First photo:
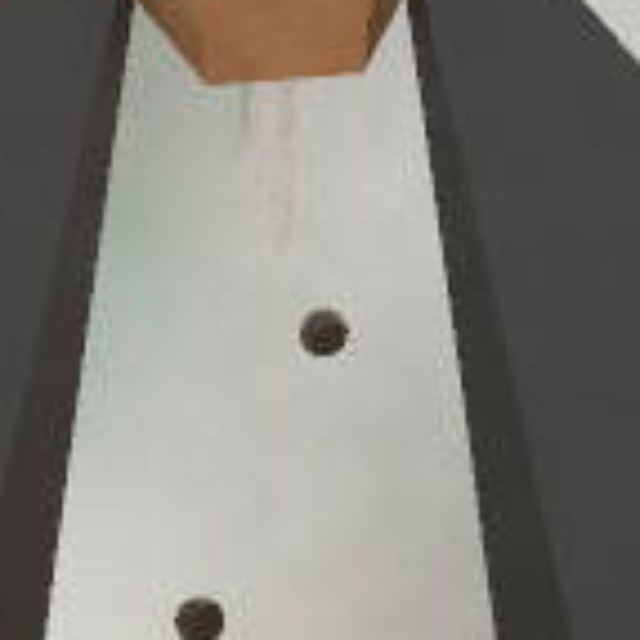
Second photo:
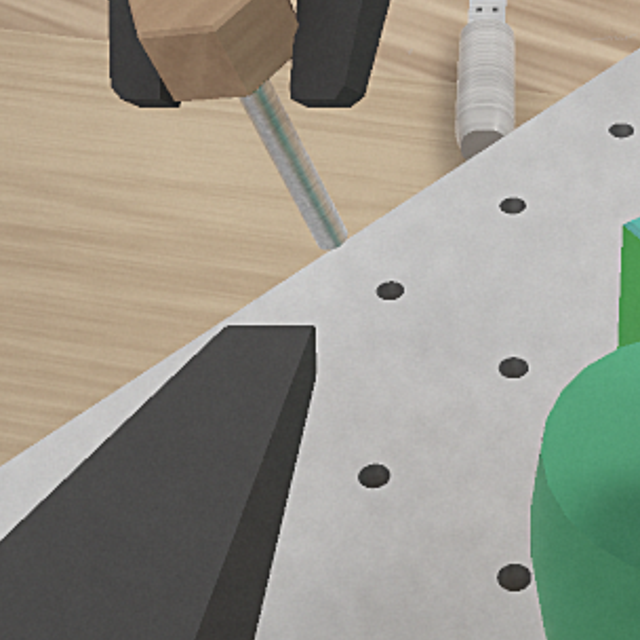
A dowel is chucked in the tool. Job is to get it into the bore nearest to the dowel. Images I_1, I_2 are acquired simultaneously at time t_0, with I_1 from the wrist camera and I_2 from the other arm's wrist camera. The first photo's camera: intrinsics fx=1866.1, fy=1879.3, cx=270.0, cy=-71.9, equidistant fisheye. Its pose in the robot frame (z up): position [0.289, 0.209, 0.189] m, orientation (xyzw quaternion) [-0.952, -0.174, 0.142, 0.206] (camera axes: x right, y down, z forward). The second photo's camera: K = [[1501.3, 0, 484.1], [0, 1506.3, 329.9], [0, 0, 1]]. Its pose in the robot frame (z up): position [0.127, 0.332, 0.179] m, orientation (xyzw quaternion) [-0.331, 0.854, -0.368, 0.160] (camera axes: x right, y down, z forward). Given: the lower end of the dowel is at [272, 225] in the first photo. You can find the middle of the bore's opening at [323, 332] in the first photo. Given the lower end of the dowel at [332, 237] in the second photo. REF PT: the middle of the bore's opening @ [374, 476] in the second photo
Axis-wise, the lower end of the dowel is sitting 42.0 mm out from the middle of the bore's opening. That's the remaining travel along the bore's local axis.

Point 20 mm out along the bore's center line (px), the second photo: [362, 378]
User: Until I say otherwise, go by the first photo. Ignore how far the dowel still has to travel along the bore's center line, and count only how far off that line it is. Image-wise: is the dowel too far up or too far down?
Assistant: Too far down
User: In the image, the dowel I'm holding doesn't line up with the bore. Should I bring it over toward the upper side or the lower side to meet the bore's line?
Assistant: upper
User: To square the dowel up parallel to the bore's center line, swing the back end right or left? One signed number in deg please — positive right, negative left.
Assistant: -11
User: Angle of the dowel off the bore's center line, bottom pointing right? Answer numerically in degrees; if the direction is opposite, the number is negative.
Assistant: -11
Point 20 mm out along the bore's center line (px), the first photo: [284, 276]
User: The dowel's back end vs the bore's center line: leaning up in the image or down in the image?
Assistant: Up
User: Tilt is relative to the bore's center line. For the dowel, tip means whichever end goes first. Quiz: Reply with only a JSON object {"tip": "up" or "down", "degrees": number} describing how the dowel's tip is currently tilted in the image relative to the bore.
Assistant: {"tip": "down", "degrees": 11}
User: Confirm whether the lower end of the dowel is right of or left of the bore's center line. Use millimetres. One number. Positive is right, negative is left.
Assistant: 3.3
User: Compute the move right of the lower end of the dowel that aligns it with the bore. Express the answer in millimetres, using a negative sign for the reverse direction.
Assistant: -3.3
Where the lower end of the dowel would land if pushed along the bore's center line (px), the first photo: [358, 355]
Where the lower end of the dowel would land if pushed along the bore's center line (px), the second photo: [360, 458]
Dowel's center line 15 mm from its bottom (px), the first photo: [272, 119]
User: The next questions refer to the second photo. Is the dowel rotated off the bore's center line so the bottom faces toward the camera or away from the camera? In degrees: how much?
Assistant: 5° away
